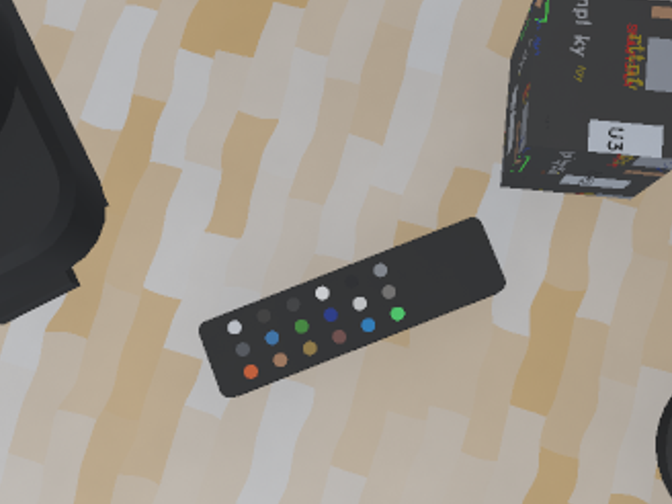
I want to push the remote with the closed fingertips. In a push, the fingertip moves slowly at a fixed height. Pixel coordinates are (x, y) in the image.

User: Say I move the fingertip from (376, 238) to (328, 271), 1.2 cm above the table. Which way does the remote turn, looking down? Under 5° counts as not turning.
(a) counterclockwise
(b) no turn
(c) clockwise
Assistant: b
